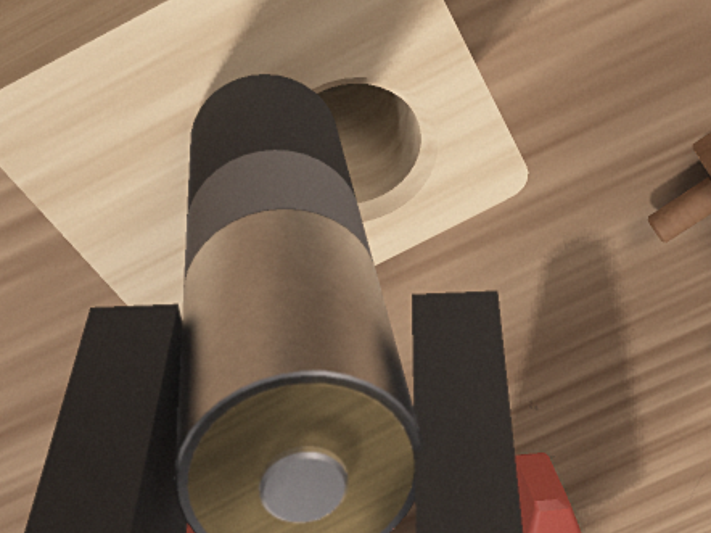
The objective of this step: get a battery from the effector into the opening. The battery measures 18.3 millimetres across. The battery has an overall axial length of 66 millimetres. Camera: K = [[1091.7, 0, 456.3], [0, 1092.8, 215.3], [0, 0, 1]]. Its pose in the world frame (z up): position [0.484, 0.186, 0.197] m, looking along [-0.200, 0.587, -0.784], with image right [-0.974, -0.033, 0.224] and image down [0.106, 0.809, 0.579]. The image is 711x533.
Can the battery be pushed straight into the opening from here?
No. Swing the battery's back end 10 degrees further from the camera, pivoting on its tip. Move the battery 11 mm to the right and 6 mm further from the camera. Then slide it straight in.
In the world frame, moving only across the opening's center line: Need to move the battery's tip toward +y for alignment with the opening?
yes
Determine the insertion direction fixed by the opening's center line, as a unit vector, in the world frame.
[0.00, 0.00, -1.00]
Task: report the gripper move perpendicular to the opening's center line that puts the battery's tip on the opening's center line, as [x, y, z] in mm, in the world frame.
[-11.6, 4.9, 0.0]
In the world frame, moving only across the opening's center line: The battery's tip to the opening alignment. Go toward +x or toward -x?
-x
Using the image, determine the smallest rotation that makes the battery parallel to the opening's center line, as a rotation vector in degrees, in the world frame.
[-10, -2, 0]
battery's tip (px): (265, 142)
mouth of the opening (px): (353, 153)
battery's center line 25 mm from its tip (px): (275, 232)
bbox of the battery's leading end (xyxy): [190, 73, 337, 208]
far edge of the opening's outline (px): (364, 210)
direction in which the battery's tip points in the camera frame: [-0.20, -0.44, 0.88]
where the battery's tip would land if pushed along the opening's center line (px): (263, 130)
